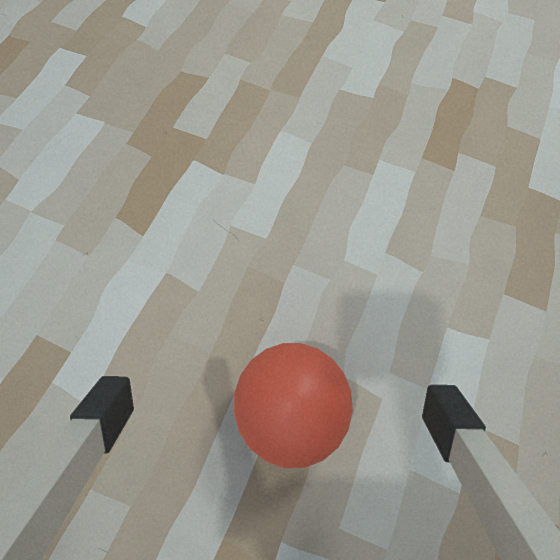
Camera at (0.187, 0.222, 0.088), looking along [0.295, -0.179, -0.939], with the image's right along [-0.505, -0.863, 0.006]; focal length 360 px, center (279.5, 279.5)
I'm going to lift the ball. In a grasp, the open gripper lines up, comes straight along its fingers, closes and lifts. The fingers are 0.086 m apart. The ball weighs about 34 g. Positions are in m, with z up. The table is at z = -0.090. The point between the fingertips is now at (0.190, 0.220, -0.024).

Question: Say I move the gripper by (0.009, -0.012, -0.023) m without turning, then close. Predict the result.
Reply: It slips out of the fingers as they lift.

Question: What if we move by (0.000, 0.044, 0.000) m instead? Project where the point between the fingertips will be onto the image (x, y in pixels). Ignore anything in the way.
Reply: (139, 482)

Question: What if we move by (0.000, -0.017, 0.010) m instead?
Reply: (330, 363)

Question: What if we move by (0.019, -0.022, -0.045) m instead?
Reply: (300, 335)

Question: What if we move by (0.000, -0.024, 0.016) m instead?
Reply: (357, 346)

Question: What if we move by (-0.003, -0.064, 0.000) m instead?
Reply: (453, 301)

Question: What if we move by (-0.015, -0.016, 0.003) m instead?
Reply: (354, 415)

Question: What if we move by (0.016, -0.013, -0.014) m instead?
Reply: (287, 337)

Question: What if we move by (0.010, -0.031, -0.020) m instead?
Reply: (336, 330)
